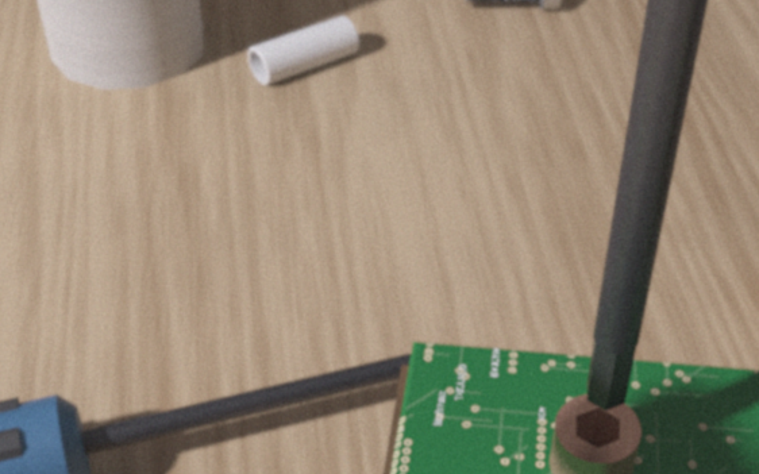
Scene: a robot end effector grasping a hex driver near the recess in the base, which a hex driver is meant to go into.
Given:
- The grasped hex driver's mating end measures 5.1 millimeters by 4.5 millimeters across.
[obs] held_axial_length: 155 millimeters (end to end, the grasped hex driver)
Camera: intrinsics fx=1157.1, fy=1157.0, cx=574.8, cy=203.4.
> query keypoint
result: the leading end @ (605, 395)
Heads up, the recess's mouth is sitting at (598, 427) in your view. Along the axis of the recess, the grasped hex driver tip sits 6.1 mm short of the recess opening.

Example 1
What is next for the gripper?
It's lined up and straight, so guide it straight in.
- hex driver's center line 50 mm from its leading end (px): (672, 28)
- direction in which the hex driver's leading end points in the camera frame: [-0.10, 0.75, 0.65]
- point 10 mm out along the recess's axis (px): (607, 372)
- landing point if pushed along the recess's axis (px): (599, 427)
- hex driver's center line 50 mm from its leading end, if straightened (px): (672, 28)
